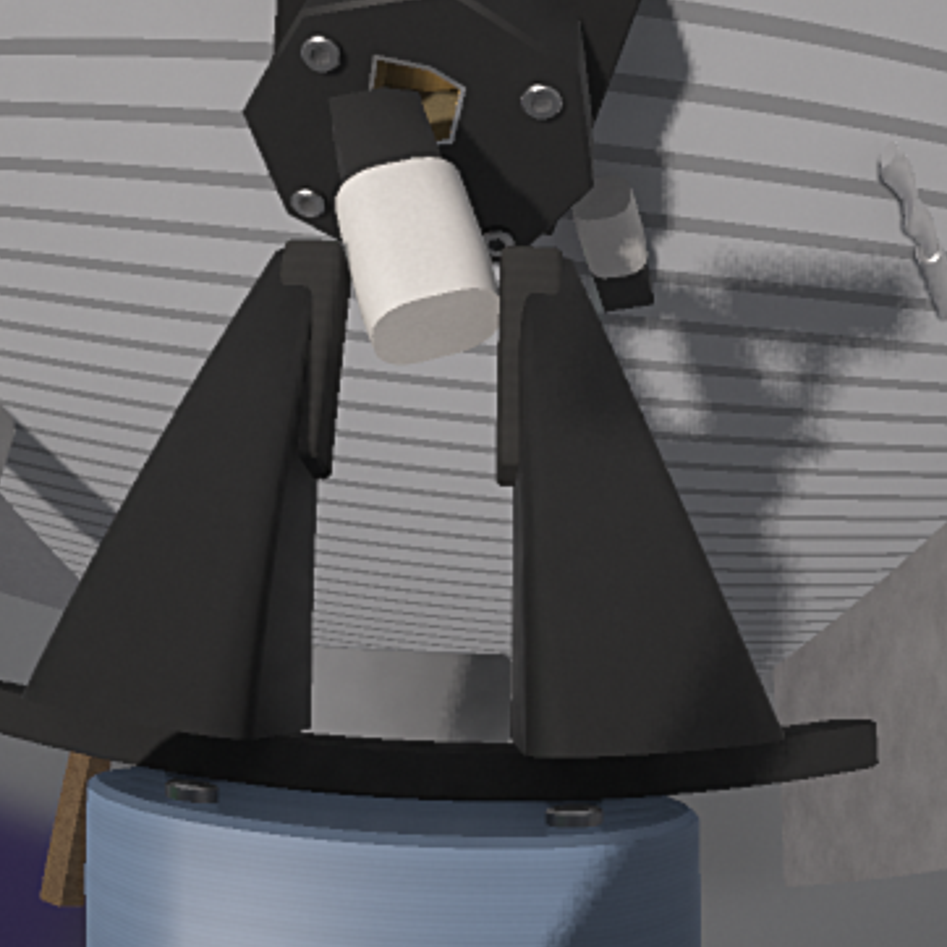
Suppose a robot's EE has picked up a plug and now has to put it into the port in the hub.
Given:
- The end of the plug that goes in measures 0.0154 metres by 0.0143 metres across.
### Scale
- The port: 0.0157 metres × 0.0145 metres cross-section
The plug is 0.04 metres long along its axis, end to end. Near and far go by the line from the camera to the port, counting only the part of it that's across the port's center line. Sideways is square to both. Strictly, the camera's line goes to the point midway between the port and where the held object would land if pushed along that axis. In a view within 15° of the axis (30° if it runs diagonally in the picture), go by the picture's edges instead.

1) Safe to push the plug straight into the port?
Not yet. Swing the plug's back end 24° left and 3° closer to the camera, pivoting on its tip. Twist it 11° clockwise, as seen from its back end. Move the plug 5.0 mm right and 0.6 mm farther from the camera. Then guide it straight in.
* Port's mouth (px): [413, 106]
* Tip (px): [376, 123]
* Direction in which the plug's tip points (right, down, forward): [-0.32, -0.80, 0.51]
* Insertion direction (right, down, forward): [0.05, -0.72, 0.69]
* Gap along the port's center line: 8.4 mm
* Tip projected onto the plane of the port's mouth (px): [385, 94]
